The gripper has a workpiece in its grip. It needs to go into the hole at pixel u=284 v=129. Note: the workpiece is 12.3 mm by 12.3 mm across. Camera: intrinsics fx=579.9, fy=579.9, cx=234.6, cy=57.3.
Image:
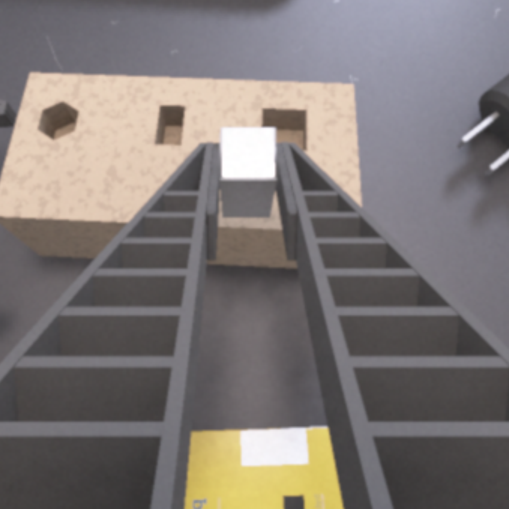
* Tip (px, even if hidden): (245, 195)
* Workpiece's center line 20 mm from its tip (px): (247, 168)
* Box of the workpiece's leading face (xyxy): [224, 175, 267, 216]
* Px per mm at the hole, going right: 3.4
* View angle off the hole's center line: 25°
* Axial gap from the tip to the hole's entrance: 10 mm
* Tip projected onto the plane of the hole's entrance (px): (246, 207)
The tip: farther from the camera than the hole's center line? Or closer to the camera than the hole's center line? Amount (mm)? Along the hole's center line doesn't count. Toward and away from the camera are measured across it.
25 mm closer
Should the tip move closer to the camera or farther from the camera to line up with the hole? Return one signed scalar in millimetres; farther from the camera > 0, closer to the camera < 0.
+25
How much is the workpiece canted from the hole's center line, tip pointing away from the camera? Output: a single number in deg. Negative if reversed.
+1
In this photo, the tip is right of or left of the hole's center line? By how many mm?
9 mm left
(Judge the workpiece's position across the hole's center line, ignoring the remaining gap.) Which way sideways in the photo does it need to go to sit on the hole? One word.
right
